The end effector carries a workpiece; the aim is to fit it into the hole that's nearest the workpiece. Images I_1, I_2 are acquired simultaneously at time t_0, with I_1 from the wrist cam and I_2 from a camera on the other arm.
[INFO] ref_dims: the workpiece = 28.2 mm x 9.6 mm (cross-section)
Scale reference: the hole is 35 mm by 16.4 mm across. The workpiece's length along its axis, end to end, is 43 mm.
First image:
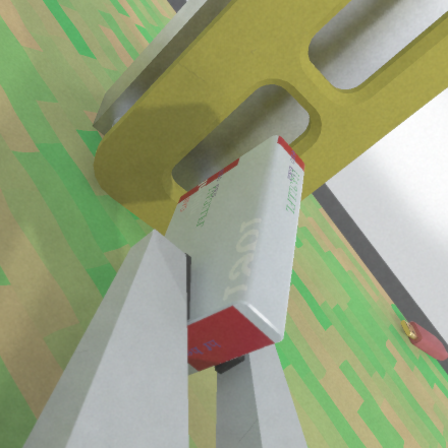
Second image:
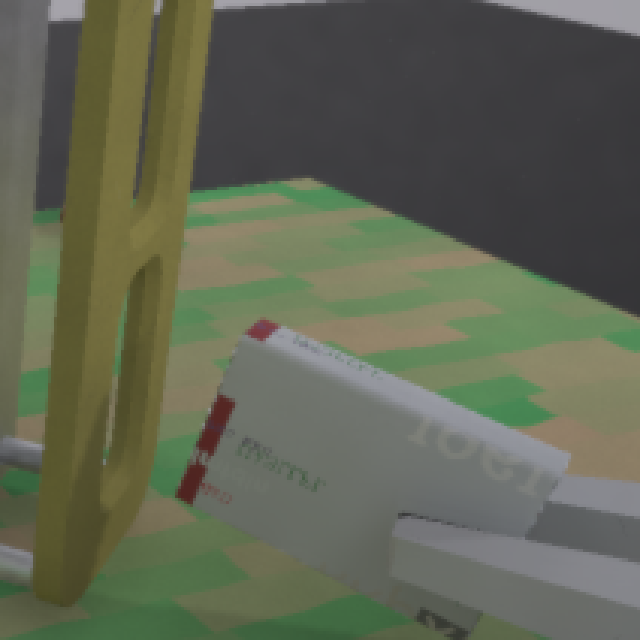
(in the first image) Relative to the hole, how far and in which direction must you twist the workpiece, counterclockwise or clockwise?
Twist it 3° counterclockwise.

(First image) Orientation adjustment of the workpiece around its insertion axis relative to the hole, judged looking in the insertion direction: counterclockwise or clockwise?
counterclockwise

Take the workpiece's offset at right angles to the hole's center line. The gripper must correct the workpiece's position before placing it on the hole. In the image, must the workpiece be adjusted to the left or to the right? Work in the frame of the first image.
To the right

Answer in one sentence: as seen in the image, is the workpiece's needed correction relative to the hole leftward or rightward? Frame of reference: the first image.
Its needed correction is rightward.

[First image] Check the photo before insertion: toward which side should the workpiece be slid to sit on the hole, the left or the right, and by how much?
The right, 1 mm

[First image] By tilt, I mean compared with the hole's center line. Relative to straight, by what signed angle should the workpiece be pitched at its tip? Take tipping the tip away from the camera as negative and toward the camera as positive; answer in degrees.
-3°

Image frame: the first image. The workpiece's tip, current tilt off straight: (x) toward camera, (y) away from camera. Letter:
x

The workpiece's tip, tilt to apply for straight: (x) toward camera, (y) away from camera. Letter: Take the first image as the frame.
y

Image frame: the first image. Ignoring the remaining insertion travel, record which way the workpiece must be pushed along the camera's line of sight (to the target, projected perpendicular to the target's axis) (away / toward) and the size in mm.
Away, 1 mm

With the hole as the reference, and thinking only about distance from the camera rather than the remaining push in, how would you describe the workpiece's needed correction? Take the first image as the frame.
Further from the camera

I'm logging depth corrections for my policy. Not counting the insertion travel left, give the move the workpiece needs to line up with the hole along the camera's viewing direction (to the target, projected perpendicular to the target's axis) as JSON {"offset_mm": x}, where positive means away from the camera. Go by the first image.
{"offset_mm": 1}

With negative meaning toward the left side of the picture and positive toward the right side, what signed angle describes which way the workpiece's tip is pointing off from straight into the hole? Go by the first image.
+13°

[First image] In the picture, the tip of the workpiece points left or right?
right
